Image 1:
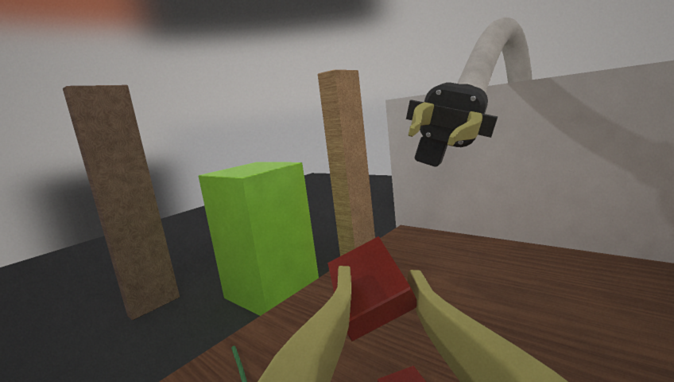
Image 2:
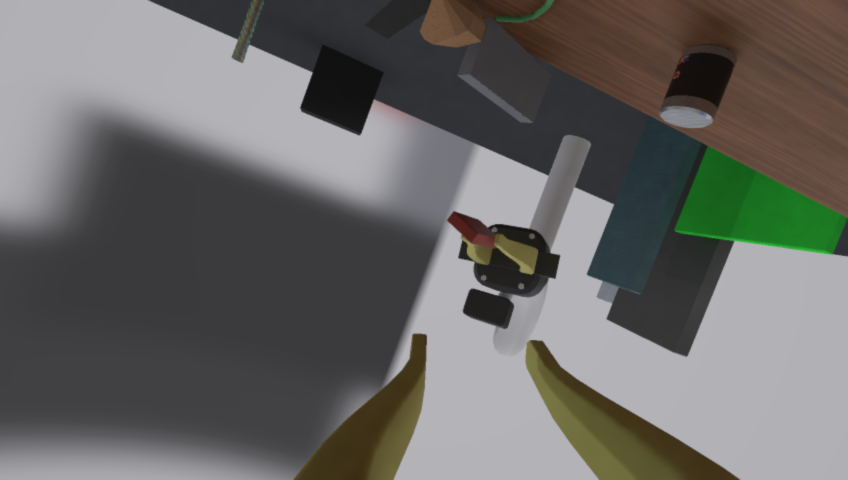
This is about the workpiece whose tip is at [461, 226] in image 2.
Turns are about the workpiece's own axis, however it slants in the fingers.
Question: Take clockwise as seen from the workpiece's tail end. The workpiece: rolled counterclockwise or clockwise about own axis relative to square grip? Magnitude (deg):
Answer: Counterclockwise, 30°
